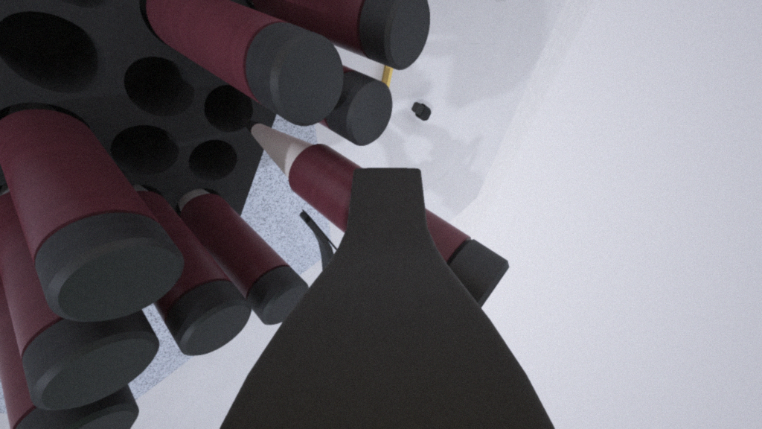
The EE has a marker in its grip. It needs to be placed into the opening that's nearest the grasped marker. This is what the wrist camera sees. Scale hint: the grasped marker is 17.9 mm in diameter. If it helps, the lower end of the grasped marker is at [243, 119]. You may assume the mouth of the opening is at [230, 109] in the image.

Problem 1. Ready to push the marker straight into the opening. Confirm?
Yes. It's lined up and straight, so slide it straight in.
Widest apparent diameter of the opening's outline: 49 px
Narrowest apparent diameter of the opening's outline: 47 px
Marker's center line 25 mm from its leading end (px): [281, 147]
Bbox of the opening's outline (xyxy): [204, 84, 252, 132]
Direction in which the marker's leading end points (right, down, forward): [-0.74, -0.52, 0.43]
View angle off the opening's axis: 30.7 degrees
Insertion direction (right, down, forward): [-0.74, -0.51, 0.43]
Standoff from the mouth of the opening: 10 mm
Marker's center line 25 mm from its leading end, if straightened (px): [281, 147]
